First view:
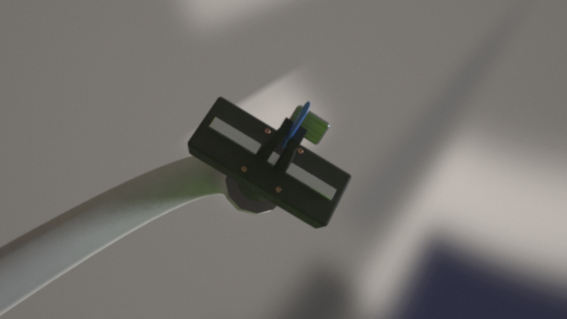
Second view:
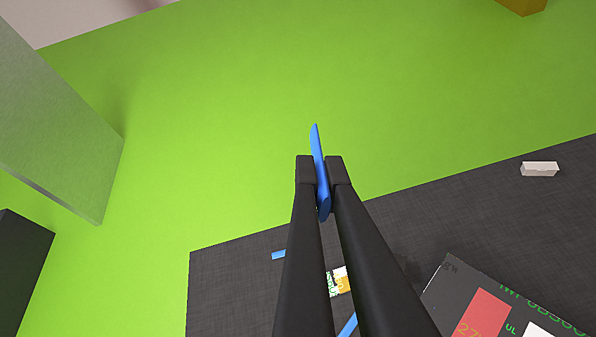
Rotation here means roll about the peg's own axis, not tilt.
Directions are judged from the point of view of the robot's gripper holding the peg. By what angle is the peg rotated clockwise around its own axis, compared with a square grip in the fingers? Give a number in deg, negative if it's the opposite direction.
6
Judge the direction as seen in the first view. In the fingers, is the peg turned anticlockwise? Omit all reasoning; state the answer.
yes
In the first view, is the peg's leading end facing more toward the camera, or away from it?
toward
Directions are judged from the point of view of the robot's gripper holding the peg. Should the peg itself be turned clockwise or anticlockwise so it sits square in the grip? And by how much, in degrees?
6 deg anticlockwise
